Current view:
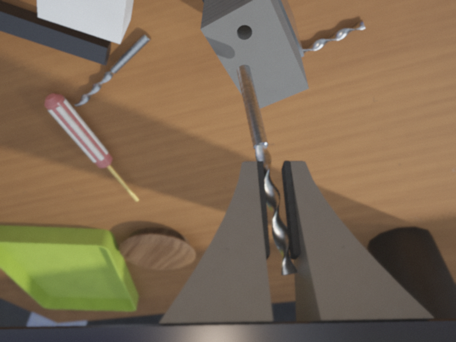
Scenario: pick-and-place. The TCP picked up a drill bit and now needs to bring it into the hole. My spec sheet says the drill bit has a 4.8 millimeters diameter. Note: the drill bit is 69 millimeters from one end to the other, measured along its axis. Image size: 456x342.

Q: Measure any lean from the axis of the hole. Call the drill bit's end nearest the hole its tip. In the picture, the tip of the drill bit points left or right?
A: left
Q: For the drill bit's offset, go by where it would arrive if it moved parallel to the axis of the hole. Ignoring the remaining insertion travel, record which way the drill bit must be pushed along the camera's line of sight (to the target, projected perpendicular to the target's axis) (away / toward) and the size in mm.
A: Toward, 10.2 mm
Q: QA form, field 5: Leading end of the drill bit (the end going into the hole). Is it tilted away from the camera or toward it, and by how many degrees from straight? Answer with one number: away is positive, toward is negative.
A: -18°
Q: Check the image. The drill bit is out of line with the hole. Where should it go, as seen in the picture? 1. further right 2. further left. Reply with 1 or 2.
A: 1
